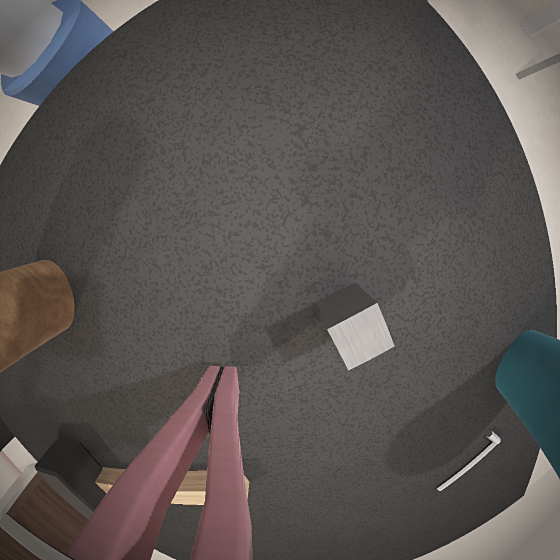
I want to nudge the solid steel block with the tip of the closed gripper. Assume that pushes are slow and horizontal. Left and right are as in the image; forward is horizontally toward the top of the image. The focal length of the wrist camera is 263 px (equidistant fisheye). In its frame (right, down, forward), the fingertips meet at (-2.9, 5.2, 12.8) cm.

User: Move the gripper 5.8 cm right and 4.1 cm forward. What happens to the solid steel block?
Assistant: It slides, and turns clockwise by about 30° (seen from above).

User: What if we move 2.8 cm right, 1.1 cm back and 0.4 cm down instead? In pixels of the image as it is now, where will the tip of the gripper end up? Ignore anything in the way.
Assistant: (277, 393)

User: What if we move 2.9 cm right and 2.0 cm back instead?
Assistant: (279, 409)

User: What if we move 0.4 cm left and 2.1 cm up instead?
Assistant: (205, 405)
